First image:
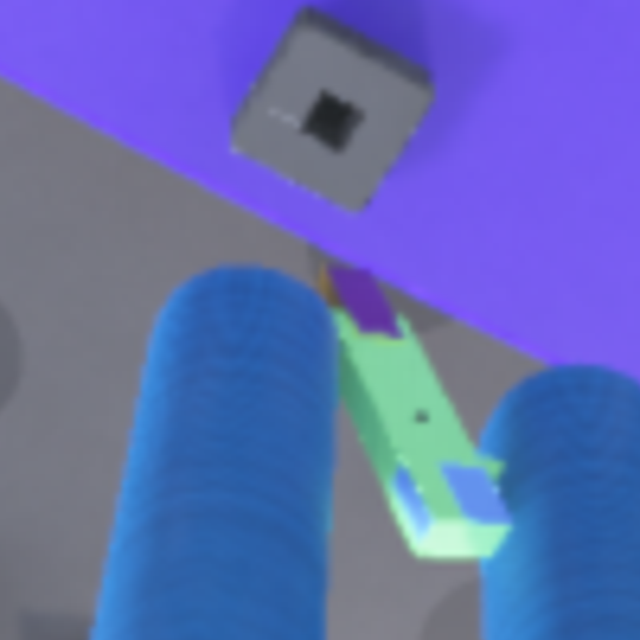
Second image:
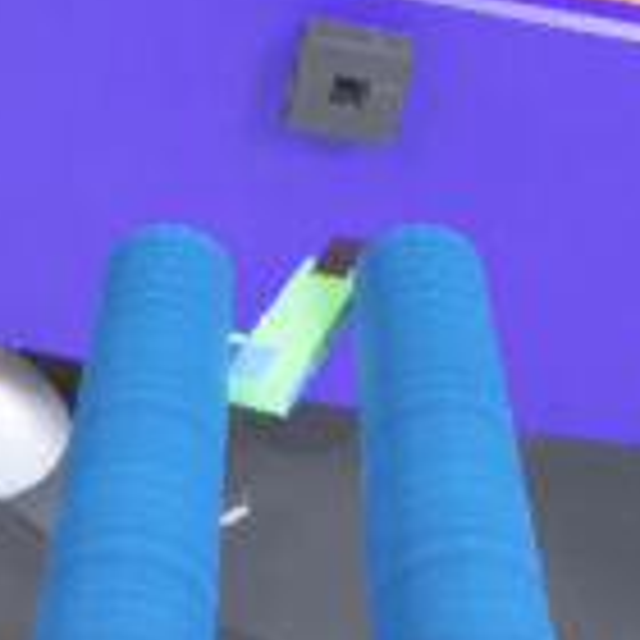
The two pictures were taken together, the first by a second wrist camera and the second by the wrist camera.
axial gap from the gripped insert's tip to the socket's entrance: 29.9 mm
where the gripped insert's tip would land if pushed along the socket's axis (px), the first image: [326, 132]
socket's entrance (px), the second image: [348, 93]
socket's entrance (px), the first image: [332, 121]
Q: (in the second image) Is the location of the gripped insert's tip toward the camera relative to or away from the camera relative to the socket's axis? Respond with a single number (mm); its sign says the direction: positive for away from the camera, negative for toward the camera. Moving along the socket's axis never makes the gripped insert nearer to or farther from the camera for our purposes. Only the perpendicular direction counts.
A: -1.1
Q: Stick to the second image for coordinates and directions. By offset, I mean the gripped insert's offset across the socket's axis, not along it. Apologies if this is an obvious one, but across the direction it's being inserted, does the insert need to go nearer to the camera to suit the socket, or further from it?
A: further
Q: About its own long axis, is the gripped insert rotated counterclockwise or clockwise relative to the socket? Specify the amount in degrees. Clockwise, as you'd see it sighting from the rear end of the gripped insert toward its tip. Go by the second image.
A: Hard to tell from this view: somewhere between 5.0 deg counterclockwise and 42.0 deg counterclockwise. I'd look again from closer, or from another side.
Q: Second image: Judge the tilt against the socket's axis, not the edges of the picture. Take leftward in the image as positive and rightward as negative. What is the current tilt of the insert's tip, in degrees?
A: -18.9°
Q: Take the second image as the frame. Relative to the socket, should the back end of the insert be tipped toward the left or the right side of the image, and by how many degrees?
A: Toward the right side, 18.9 degrees
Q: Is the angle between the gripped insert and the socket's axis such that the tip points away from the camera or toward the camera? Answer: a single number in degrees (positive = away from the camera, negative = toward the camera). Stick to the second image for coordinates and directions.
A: 9.1
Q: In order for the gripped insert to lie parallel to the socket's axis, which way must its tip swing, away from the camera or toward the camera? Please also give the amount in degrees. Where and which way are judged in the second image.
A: 9.1 deg toward
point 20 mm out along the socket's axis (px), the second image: [349, 199]
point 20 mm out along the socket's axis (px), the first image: [340, 217]
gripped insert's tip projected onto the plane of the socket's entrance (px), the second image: [350, 85]
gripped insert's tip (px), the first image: [338, 286]
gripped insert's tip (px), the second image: [352, 252]
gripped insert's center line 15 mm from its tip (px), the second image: [298, 331]
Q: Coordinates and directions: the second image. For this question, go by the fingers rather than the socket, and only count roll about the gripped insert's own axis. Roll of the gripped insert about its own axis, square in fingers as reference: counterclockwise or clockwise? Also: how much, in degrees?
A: Unclear from this view: somewhere between 22.0 deg clockwise and 15.0 deg counterclockwise. I'd look again from closer, or from another side.
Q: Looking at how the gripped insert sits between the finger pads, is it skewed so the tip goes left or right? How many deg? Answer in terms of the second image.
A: 20.6 deg right
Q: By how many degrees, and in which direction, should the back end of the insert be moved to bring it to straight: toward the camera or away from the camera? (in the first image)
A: 15.4°, toward the camera
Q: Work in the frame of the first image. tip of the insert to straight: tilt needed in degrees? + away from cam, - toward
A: +15.4°
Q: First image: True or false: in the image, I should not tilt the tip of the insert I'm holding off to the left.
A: True
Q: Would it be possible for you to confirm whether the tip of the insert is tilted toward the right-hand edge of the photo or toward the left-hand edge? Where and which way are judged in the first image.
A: It is tilted toward the left-hand edge.
